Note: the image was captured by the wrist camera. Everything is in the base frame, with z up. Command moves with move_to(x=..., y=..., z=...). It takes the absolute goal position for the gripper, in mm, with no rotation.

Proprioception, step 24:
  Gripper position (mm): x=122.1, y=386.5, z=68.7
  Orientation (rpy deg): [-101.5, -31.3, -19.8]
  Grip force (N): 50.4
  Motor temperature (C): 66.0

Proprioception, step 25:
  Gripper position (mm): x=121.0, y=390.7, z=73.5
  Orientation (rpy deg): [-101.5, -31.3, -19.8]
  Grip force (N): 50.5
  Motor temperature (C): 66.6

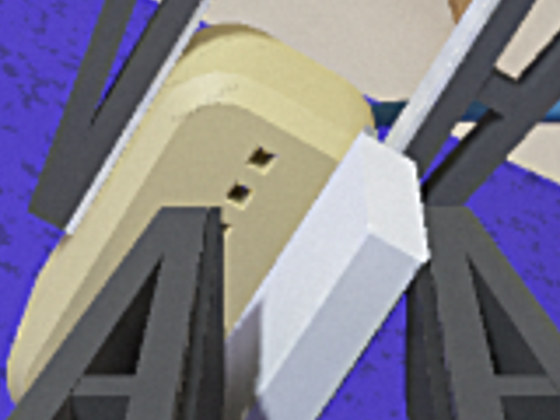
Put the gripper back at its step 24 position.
move_to(x=122.1, y=386.5, z=68.7)
